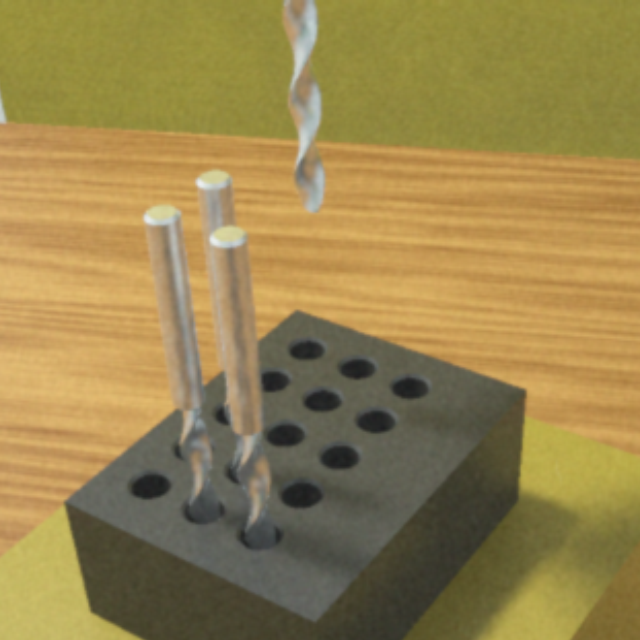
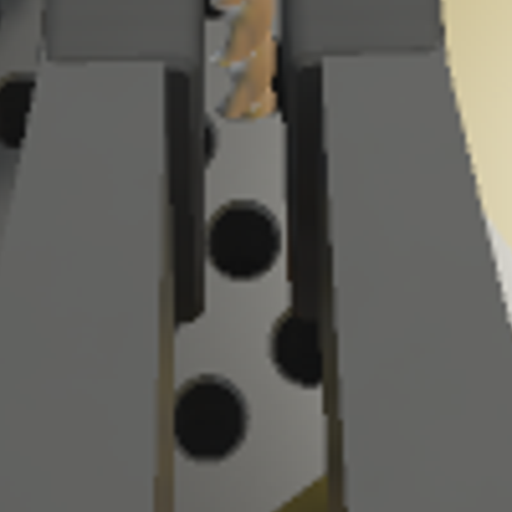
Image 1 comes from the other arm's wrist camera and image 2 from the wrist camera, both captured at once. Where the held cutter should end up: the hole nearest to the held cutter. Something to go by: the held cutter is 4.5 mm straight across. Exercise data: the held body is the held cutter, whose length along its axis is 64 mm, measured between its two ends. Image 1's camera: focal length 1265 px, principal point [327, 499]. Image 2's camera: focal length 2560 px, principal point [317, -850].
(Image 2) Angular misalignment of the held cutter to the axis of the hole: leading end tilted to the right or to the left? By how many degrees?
Right, 0.1 degrees
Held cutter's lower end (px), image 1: [310, 205]
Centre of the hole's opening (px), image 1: [322, 399]
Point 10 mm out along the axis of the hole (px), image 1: [320, 347]
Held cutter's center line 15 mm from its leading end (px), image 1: [304, 105]
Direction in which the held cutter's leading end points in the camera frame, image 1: [0.04, 0.75, 0.66]
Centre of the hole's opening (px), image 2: [242, 240]
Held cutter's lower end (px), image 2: [244, 107]
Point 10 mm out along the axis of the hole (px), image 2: [241, 205]
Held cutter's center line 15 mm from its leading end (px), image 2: [243, 37]
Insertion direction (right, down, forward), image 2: [-0.02, 0.62, 0.78]
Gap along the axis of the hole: 34.2 mm
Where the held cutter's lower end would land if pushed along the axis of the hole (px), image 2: [246, 238]
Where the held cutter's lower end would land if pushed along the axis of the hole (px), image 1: [321, 398]
